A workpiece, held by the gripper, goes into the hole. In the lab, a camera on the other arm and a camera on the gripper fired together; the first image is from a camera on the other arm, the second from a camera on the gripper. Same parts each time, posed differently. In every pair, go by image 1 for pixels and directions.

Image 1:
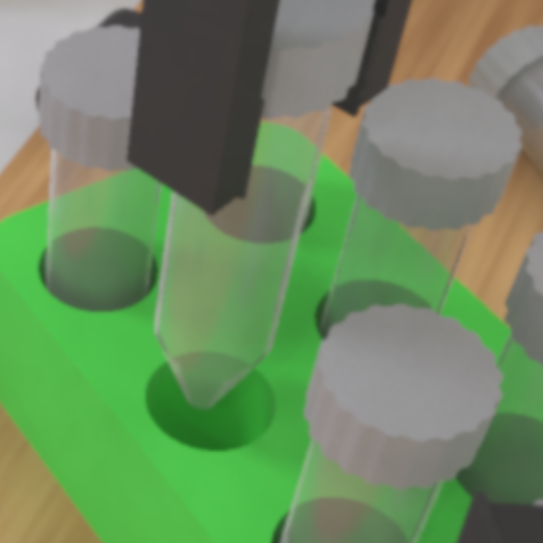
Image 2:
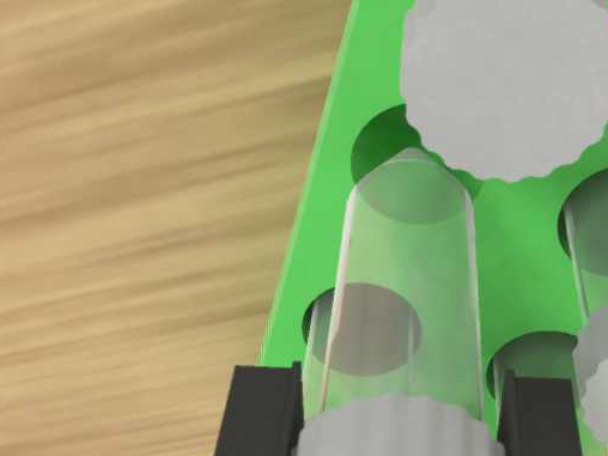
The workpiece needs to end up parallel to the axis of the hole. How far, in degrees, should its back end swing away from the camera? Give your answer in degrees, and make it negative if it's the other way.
0.0
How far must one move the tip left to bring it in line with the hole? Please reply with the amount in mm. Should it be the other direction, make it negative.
-1.9
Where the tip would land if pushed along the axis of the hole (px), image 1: (201, 399)

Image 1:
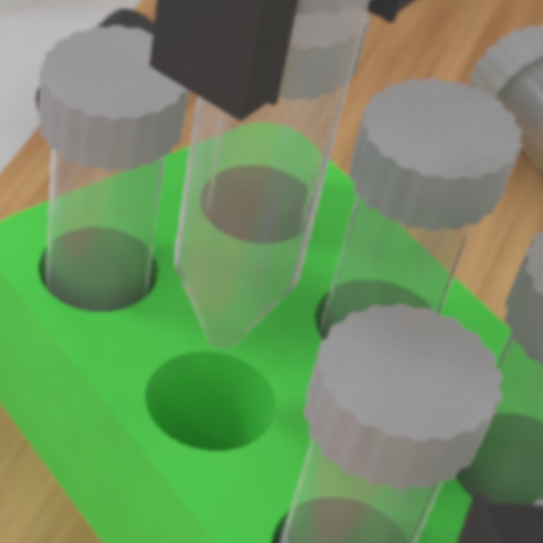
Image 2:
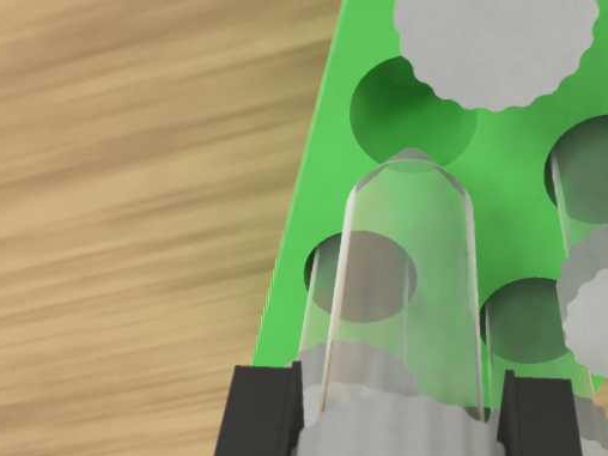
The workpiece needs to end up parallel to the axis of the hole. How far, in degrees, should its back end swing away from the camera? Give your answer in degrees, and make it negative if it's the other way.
0.0
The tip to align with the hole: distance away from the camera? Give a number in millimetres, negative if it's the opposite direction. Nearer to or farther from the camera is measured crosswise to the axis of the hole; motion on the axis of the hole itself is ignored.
0.0
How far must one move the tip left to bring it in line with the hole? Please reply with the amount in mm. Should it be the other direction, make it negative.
0.0
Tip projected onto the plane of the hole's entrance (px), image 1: (210, 399)

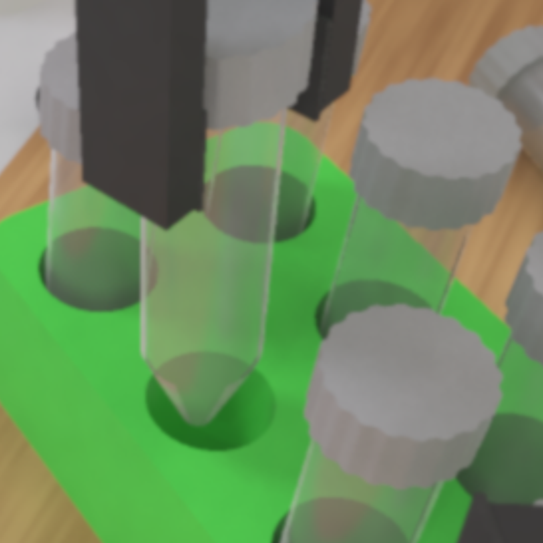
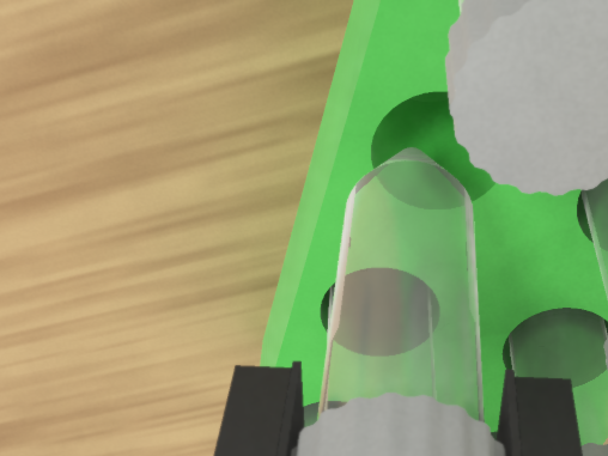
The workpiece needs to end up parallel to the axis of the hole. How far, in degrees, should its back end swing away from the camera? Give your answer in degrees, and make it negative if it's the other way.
0.0
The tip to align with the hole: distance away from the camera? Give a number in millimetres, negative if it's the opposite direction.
+5.4
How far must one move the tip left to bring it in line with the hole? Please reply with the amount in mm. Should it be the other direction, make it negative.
-2.0
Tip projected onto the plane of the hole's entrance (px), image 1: (197, 417)

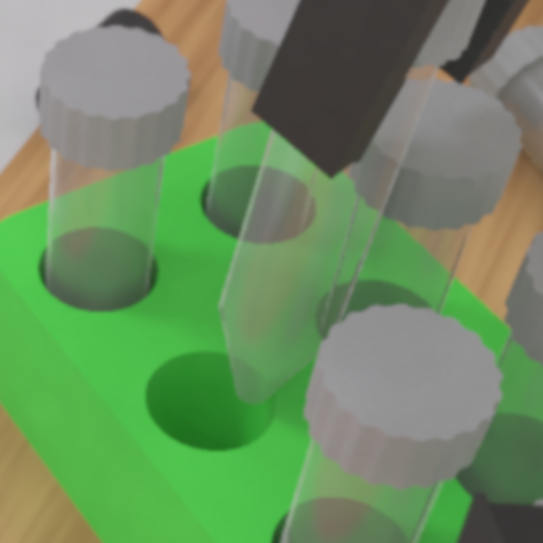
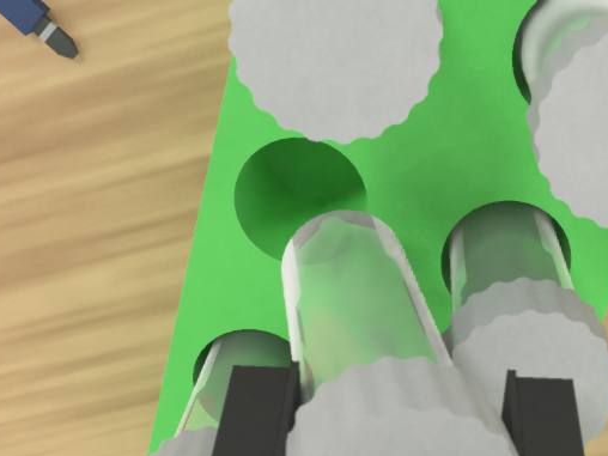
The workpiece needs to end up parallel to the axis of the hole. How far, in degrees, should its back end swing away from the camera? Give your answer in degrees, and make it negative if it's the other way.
-9.1
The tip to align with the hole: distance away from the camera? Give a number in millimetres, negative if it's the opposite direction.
-3.0
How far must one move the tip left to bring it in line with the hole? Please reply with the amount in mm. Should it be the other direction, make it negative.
+8.0
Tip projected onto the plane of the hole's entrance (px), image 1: (250, 396)

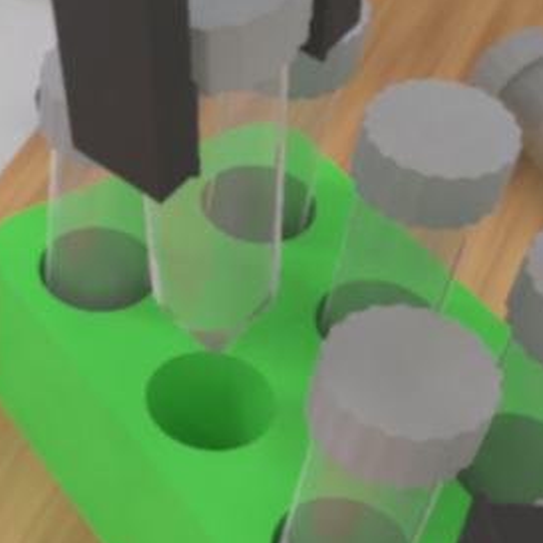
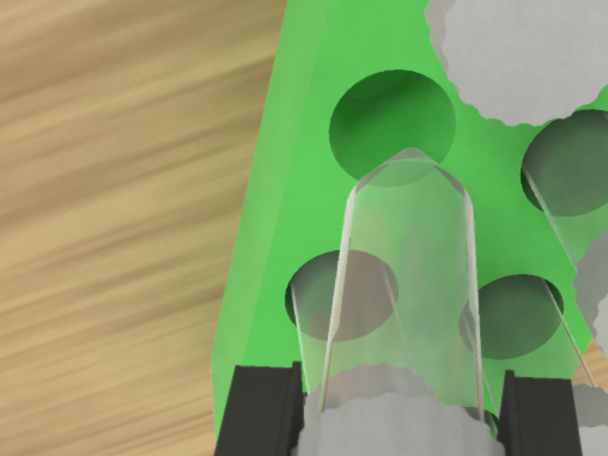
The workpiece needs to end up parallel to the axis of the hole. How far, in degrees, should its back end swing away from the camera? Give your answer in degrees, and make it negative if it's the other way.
+9.9
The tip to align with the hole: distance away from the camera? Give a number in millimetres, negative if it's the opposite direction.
-1.8
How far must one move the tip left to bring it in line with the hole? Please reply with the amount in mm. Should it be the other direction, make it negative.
-1.1
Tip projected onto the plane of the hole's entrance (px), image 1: (206, 392)
